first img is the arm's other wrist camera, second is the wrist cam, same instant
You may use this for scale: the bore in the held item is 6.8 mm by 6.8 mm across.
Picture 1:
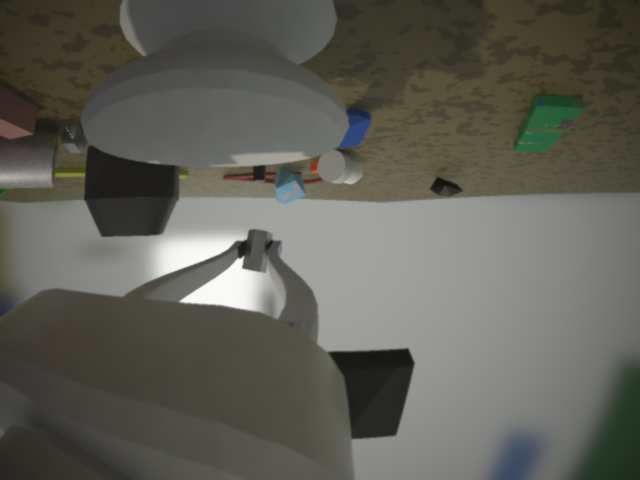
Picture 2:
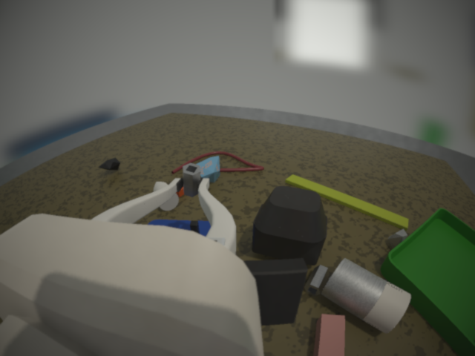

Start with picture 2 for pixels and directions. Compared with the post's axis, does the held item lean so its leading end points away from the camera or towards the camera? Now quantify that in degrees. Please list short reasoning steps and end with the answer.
Leading end at [191, 191]
20 mm back along its center line: [191, 171]
If it were straight, that would be at [188, 168]
The difference has a component of 2.9 px towards the camera
At about 0.59 px/mm, that's 2.9 / 0.59 = 4.9 mm
Its rear end leans asin(4.9 / 20) = 14° that way, so its leading end points away from the camera
=> 14 degrees away

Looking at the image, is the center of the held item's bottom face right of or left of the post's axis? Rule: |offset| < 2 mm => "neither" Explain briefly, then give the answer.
Leading end at [191, 191], post at [193, 222]
Gap along the axis ≈ 28.1 mm
Pushed straight on, it lands at [195, 218]
Its miss has a component of 1.8 px right
Scale that way ≈ 1.17 px/mm
Offset = 1.8 / 1.17 = 1.5 mm
=> neither

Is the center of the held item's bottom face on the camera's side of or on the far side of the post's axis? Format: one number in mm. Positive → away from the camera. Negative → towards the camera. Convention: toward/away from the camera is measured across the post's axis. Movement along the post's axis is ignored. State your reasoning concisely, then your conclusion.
Picture 2: leading end at [191, 191], post at [193, 222]
Picture 1: leading end at [260, 231], post at [259, 181]
Let g be the gap along the axis, d the offset away from picture 2's camera, and s the offset to the right in picture 2
s ≈ 1.5 mm
In picture 2 it looks 24.8 mm out along the axis: 0.77 g + 0.63 d = 24.8
In picture 1 it looks 28.6 mm out along the axis: 0.99 g + 0.12 d + 0.06 s = 28.6
Solving: g = 28.2 mm, d = 4.9 mm
=> 4.9

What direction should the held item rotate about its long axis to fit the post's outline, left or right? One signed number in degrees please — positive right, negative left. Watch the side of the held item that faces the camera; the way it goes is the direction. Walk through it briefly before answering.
Across its leading end, its midline runs from [183, 188] to [199, 193]
Matched to the post, that would run from [183, 190] to [199, 192]
So it's rolled about 13° left
=> 13

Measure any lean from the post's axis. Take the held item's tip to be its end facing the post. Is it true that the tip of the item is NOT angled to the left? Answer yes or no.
no

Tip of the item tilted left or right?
Left
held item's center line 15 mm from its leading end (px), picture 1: [256, 257]
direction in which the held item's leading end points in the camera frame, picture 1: [0.15, -0.98, 0.16]
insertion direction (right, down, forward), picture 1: [0.00, -1.00, -0.06]
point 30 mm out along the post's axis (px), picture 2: [189, 192]
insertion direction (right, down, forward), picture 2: [0.00, 0.88, 0.48]
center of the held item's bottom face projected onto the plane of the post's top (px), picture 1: [260, 182]

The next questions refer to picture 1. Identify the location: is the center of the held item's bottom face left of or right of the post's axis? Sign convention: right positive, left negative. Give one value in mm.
0.8

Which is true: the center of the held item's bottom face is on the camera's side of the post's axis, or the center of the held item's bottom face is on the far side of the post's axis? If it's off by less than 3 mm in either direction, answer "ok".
far side

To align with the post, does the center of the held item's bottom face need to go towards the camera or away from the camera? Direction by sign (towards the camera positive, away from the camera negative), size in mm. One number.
5.1
